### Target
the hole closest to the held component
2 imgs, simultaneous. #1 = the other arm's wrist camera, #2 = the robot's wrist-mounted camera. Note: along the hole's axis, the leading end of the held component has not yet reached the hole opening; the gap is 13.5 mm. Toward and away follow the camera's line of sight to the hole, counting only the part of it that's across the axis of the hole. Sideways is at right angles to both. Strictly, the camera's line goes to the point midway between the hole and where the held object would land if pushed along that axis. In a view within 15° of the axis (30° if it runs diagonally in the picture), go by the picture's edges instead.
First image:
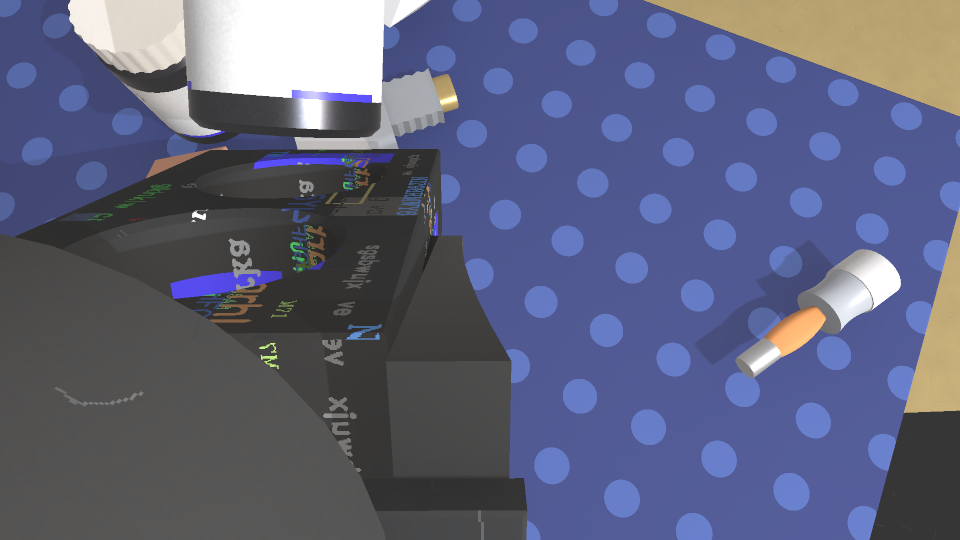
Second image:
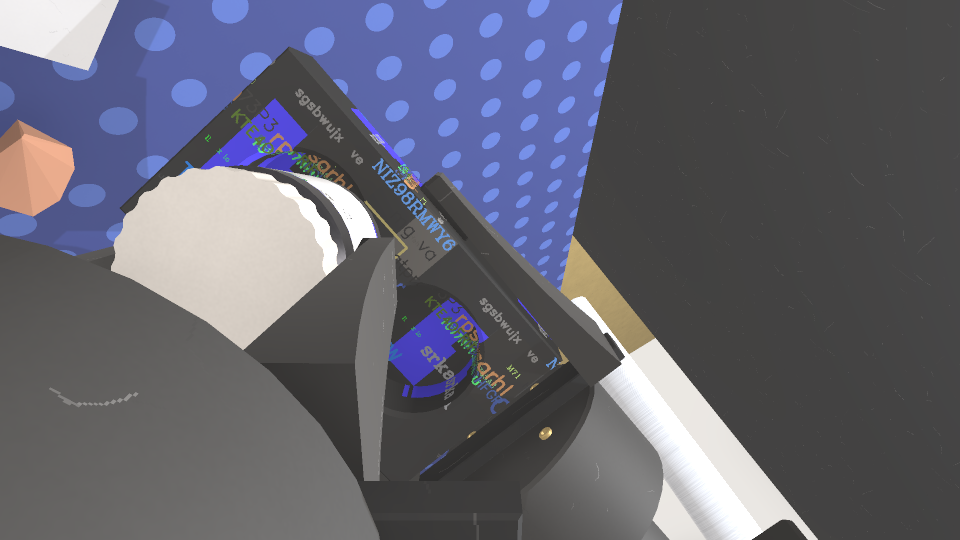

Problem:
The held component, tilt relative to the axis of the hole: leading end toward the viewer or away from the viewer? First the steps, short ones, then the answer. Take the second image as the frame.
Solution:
If it were straight, the held component would be seen about 19° from end-on
It's seen about 16° from end-on
Its tail end leans 19 - 16 = 3° toward the viewer, so its leading end points away from the viewer
=> away

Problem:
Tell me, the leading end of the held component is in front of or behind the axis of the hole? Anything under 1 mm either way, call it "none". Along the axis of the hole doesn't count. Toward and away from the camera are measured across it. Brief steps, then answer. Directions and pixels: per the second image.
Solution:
The second image: leading end at (310, 250), hole at (292, 224)
The first image: leading end at (289, 129), hole at (294, 175)
Let g be the gap along the axis, d the offset away from the second image's camera, and s the offset downward in the second image
s ≈ 9.7 mm
In the second image it looks -0.7 mm out along the axis: 0.32 g + 0.94 d - 0.07 s = -0.7
In the first image it looks 11.0 mm out along the axis: 0.98 g + 0.09 d - 0.18 s = 11.0
Solving: g = 13.4 mm, d = -4.6 mm
=> in front

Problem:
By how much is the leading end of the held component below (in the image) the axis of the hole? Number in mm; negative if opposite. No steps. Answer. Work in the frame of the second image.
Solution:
9.7

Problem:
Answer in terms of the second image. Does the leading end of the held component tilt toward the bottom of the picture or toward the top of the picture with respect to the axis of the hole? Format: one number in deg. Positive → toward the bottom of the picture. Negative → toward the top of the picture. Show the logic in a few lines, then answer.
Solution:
Leading end at (310, 250)
50 mm back along its center line: (249, 266)
If it were straight, that would be at (251, 293)
The difference has a component of 23.8 px toward the top of the picture
At about 4.56 px/mm, that's 23.8 / 4.56 = 5.2 mm
Its tail end leans asin(5.2 / 50) = 6° that way, so its leading end points toward the bottom of the picture
=> 6
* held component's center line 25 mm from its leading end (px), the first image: (288, 20)
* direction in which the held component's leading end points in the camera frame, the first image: [-0.08, 0.96, 0.27]
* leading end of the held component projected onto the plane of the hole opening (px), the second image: (321, 242)
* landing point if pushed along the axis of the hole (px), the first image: (295, 184)

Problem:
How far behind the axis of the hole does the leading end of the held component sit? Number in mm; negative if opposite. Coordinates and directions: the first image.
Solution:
-10.7

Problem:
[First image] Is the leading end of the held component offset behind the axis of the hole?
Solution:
no

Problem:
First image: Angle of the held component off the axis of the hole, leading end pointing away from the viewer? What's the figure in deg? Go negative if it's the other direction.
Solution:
-4

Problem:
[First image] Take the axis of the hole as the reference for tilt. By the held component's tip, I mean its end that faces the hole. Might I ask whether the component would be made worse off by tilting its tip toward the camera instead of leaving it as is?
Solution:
Yes
